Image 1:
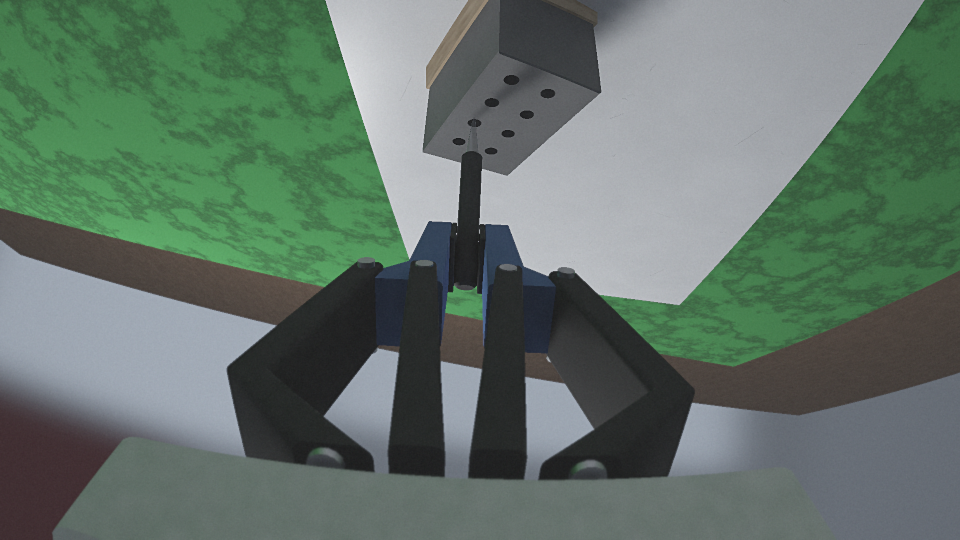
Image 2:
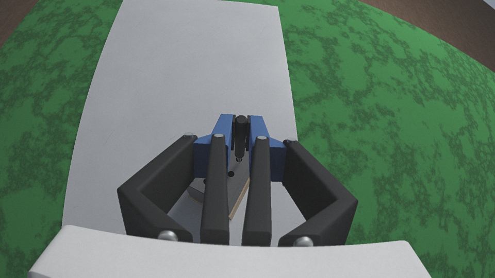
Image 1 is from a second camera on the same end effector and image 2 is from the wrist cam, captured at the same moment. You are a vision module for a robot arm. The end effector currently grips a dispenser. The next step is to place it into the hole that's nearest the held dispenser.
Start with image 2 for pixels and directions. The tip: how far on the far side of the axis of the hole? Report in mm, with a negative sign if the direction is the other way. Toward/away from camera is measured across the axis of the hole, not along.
-3.6
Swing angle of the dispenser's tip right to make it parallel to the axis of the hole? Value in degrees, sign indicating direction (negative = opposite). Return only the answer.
0
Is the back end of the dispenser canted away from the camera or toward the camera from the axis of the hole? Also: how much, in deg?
0°
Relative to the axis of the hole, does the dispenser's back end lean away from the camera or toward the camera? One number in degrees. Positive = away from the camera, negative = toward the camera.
0
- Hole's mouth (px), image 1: [474, 123]
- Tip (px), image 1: [474, 118]
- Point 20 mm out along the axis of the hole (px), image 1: [472, 165]
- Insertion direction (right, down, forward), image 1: [0.04, -0.94, 0.34]
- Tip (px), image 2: [239, 162]
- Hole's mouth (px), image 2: [239, 159]
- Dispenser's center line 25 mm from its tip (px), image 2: [239, 150]
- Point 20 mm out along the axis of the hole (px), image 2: [239, 149]
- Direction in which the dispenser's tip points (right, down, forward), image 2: [-0.05, 0.47, 0.88]
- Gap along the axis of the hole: 0.2 mm
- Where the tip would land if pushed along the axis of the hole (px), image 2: [239, 163]
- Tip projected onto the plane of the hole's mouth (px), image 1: [474, 117]
